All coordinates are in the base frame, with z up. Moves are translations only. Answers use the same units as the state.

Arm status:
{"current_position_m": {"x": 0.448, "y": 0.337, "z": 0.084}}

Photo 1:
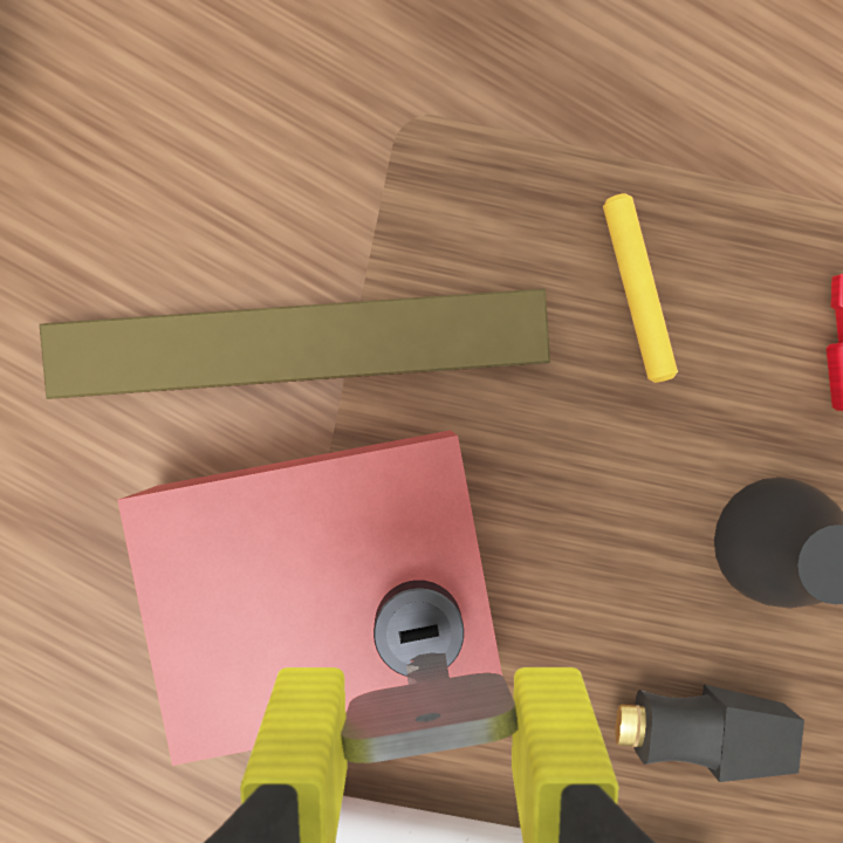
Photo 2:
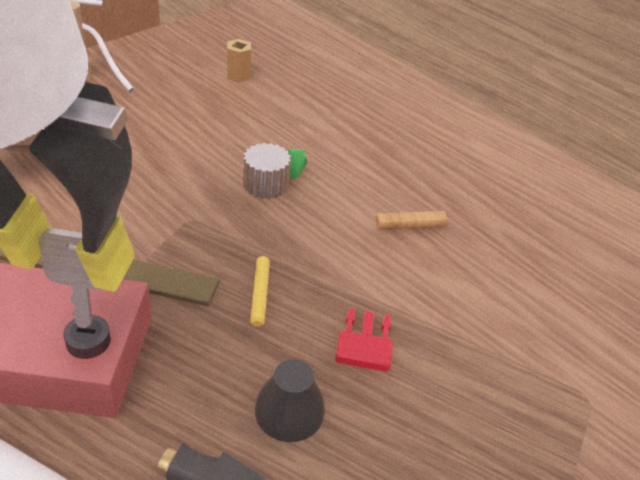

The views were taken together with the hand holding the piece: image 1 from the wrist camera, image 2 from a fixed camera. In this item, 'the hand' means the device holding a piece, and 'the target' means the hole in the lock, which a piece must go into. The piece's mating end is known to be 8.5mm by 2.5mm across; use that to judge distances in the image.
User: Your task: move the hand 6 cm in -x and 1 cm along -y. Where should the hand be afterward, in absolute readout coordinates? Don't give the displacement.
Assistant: {"x": 0.388, "y": 0.327, "z": 0.084}
